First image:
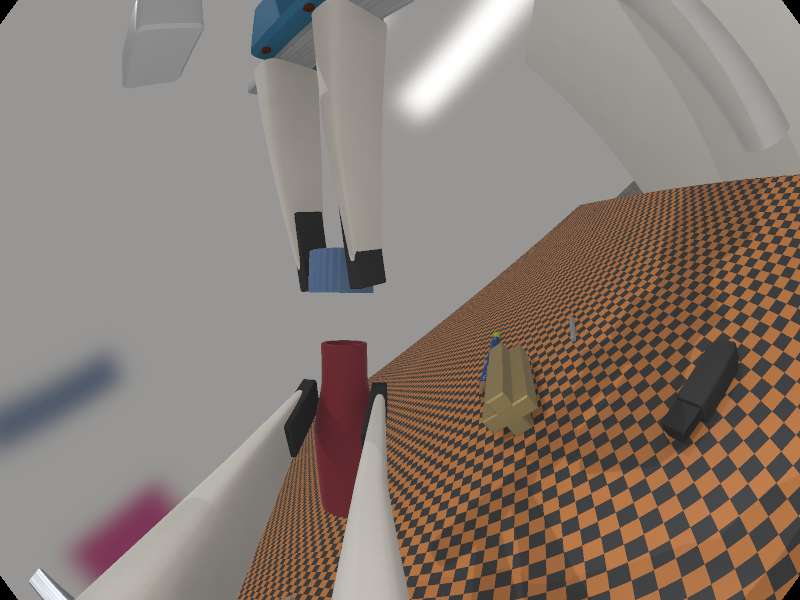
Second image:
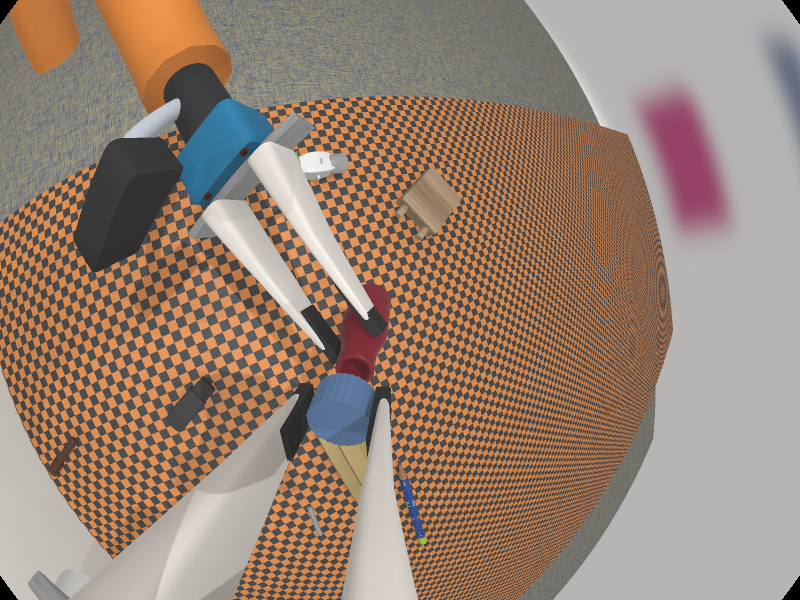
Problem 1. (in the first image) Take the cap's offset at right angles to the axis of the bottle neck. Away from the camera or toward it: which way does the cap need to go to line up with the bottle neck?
away
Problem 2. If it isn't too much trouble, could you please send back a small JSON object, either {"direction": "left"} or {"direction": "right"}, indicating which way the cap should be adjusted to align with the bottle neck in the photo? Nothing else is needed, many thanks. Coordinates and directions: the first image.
{"direction": "right"}
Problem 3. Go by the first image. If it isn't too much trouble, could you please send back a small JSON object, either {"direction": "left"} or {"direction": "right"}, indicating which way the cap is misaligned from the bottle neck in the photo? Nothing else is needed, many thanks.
{"direction": "left"}
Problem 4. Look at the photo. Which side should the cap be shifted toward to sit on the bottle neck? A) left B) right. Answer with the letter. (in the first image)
B
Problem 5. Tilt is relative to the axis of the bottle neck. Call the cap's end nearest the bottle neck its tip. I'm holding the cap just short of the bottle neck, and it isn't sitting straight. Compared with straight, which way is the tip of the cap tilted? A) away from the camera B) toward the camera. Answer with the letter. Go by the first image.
A
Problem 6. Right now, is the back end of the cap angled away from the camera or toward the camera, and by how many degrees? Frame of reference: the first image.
Toward the camera, 2 degrees
